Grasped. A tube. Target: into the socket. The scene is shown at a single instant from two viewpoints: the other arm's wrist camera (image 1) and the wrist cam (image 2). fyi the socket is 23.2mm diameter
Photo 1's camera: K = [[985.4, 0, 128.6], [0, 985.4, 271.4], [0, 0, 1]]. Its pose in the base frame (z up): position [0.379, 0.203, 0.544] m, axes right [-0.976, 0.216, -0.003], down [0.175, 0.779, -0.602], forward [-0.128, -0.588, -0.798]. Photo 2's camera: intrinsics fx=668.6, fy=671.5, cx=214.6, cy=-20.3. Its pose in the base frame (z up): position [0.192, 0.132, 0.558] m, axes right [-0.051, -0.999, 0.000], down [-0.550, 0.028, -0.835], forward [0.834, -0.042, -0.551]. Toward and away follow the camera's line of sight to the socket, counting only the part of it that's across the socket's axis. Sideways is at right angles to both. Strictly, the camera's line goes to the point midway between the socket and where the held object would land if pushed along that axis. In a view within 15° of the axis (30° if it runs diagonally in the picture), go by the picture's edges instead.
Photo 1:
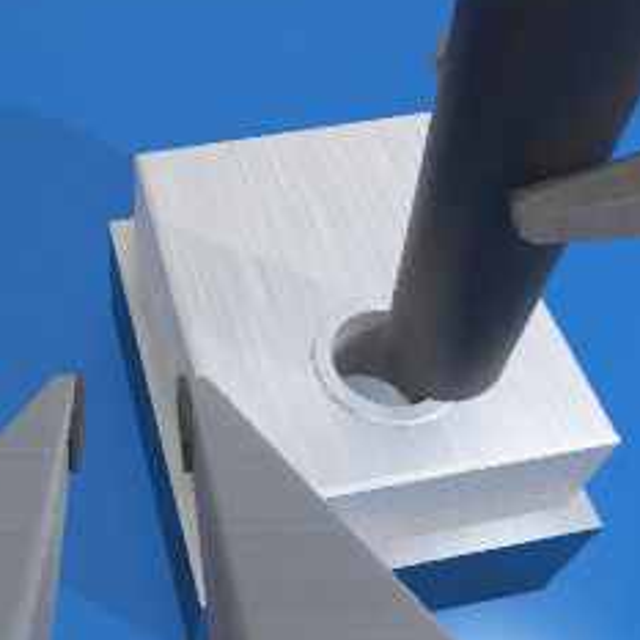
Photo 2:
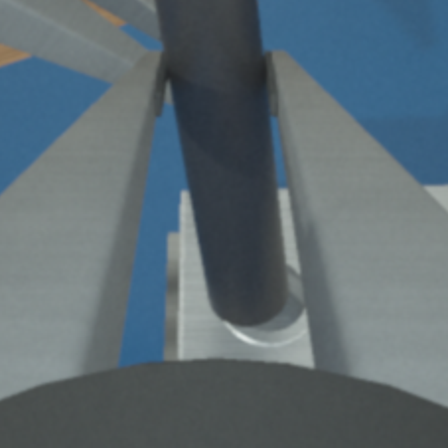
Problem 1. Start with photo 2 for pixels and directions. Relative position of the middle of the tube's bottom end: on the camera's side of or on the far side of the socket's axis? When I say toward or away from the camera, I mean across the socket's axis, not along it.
Camera's side

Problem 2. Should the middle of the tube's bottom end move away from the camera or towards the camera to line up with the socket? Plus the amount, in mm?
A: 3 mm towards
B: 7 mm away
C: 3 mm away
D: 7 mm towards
B

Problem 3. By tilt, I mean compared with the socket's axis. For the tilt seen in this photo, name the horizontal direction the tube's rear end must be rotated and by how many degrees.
Right, 8.1°

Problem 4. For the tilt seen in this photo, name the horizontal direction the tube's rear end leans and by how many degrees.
Left, 8.1°

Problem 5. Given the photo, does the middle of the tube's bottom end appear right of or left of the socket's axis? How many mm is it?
Left, 5 mm

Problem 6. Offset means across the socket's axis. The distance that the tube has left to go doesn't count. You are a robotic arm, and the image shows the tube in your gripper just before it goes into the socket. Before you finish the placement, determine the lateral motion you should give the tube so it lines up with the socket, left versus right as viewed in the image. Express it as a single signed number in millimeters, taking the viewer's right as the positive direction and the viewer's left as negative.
+5 mm

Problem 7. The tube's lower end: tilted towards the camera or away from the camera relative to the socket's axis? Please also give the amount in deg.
Towards, 8.3°

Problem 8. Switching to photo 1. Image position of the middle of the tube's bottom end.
[444, 346]

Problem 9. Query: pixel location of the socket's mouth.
[388, 356]

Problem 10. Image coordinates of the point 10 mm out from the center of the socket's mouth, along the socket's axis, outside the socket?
[399, 329]

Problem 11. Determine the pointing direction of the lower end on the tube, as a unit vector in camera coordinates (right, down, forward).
[0.14, 0.47, 0.87]

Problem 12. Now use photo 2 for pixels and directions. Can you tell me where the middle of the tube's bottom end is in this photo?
[248, 290]

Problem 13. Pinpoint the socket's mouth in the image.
[267, 292]

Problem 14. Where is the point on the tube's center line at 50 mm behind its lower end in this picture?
[227, 143]

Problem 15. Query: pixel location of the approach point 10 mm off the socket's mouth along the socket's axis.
[268, 272]

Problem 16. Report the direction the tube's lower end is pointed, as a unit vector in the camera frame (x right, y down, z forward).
[0.12, 0.90, 0.41]

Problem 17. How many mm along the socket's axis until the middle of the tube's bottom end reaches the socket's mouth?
12 mm

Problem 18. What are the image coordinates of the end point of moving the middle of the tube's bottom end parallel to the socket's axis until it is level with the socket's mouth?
[247, 314]

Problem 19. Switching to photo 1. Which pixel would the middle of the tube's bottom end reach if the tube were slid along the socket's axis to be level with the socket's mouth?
[430, 377]

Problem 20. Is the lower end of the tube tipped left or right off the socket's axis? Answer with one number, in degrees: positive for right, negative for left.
2.7

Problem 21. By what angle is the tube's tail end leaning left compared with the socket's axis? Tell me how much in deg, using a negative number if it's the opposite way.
2.7
